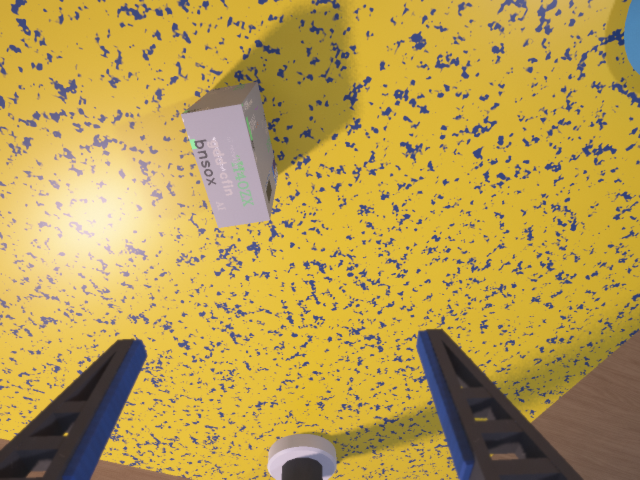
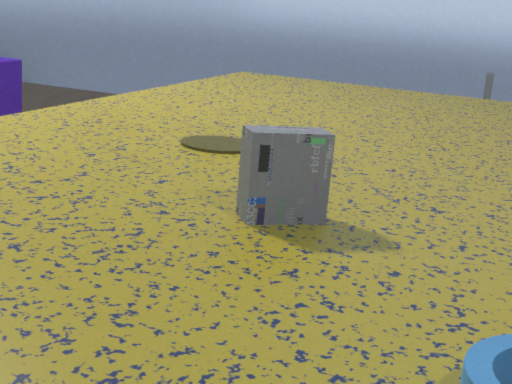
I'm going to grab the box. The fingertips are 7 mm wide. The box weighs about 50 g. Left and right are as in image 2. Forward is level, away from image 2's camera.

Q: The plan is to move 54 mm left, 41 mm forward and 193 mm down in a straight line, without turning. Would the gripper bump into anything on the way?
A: No
